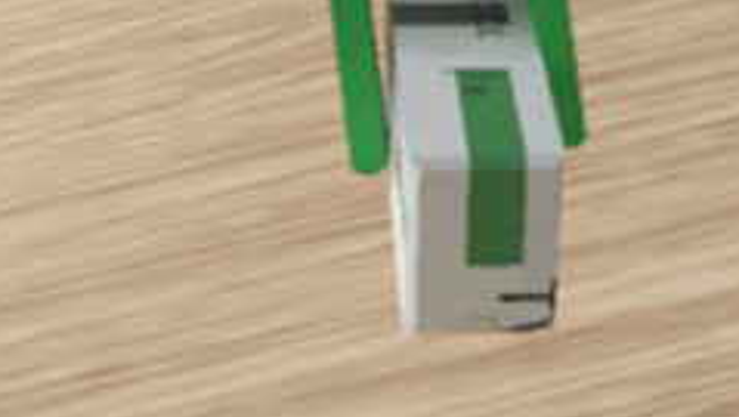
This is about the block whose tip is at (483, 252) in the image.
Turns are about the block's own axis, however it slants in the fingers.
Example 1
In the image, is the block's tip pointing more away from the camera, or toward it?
toward

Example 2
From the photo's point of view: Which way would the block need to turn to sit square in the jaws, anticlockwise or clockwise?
anticlockwise
